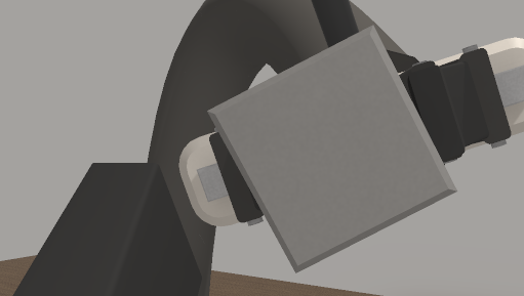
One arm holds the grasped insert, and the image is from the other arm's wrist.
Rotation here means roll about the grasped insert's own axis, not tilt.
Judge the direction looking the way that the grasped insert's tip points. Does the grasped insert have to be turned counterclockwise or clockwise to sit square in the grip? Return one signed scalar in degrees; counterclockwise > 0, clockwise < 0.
9
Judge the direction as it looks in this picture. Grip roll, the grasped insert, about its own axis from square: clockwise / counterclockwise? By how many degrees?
counterclockwise, 9°
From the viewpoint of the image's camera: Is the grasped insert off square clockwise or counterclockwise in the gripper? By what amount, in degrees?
counterclockwise, 9°
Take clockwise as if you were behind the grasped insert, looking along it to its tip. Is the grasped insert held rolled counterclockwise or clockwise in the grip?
clockwise
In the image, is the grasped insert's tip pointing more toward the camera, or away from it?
toward
